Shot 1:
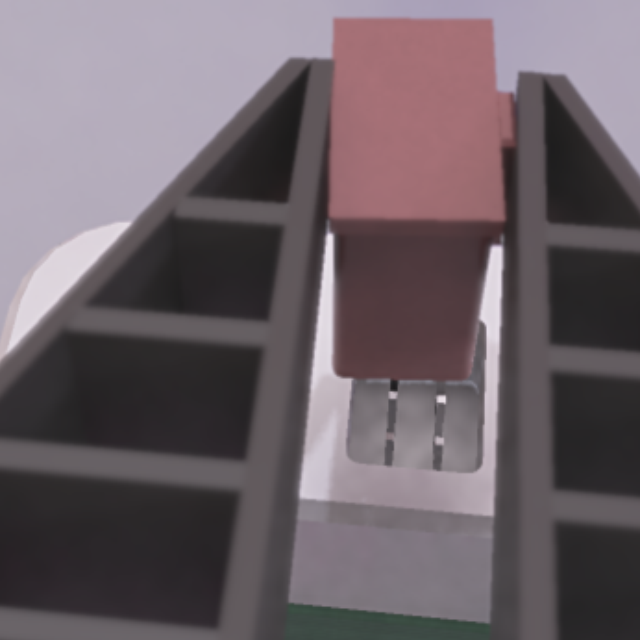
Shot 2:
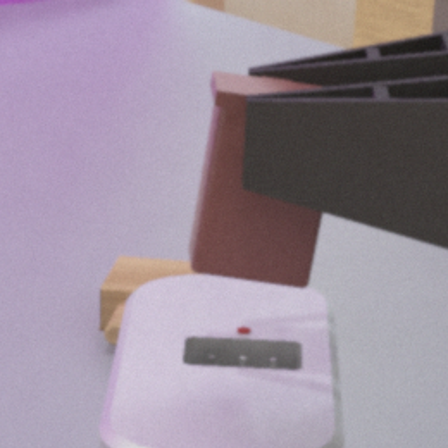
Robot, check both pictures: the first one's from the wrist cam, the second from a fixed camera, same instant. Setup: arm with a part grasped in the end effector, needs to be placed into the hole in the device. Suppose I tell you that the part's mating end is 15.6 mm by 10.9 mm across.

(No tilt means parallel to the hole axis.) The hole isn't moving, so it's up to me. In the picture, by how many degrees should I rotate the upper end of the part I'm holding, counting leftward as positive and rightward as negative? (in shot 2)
7°

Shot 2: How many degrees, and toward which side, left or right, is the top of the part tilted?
7 degrees, right

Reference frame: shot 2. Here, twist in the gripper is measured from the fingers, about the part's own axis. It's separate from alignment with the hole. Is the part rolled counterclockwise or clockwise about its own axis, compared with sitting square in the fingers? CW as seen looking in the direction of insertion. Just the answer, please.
counterclockwise

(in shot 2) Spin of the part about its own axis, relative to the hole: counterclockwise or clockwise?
counterclockwise

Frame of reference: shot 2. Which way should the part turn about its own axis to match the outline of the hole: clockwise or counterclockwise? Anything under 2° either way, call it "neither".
clockwise

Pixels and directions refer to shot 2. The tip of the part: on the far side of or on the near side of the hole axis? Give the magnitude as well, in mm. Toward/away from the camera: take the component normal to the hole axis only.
2 mm to the near side

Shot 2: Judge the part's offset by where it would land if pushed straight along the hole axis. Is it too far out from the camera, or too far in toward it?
Too far in toward the camera, 2 mm.
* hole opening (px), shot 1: (418, 387)
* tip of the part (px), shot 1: (400, 294)
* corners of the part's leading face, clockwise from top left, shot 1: (333, 212), (465, 214), (471, 383), (331, 380)
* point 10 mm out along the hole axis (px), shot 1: (423, 317)
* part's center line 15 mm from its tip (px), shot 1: (408, 189)
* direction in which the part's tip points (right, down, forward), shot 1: [0.04, 0.59, 0.81]
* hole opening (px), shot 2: (242, 352)
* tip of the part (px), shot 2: (247, 268)
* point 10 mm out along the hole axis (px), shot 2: (246, 282)
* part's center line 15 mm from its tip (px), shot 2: (267, 159)
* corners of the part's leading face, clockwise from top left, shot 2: (187, 248), (301, 264), (308, 290), (190, 273)
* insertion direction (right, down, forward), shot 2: [-0.02, 0.92, 0.40]
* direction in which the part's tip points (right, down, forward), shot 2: [-0.14, 0.91, 0.40]
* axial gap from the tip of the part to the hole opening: 13 mm
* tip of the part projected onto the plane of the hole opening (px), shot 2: (242, 358)
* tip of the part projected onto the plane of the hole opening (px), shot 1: (394, 384)

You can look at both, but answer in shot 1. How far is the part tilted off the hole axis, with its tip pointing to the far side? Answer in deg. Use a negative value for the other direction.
7
